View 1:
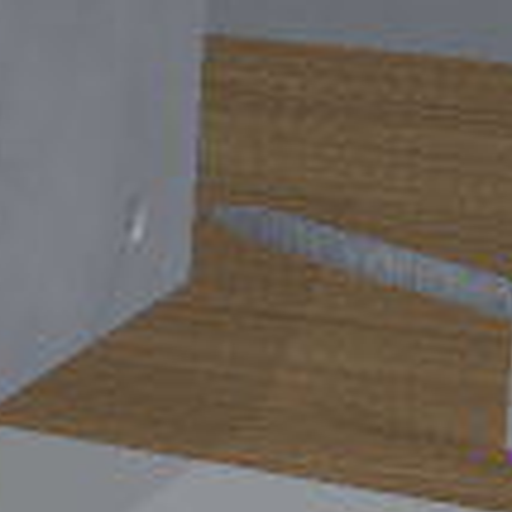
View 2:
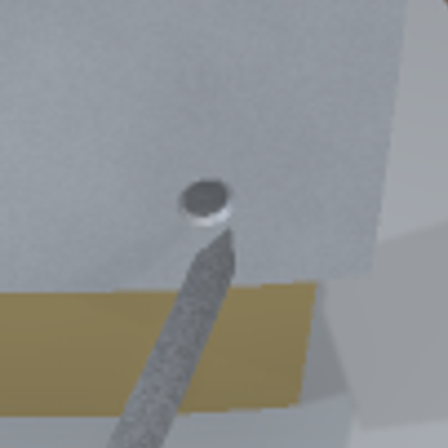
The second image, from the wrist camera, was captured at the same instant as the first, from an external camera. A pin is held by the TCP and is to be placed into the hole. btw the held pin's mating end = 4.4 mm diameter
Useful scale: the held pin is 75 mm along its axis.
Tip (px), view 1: (206,210)
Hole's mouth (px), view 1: (135,218)
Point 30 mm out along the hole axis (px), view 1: (369,255)
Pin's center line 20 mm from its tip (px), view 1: (332,247)
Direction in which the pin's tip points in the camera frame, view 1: [-0.72, -0.18, 0.67]
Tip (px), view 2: (228,231)
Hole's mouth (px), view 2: (206,203)
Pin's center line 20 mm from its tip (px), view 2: (180,344)
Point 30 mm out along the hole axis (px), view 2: (247,372)
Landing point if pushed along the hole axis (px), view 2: (217,187)
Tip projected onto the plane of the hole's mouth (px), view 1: (139,199)

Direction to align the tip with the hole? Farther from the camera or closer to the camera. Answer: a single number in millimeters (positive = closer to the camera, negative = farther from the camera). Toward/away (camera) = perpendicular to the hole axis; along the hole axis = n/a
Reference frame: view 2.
-2

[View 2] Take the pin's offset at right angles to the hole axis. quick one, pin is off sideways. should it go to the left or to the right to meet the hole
to the left

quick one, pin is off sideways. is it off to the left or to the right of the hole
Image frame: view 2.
to the right

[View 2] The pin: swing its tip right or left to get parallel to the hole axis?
Left

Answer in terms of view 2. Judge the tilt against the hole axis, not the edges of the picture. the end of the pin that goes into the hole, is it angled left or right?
right

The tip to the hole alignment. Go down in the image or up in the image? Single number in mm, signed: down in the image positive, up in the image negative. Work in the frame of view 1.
2
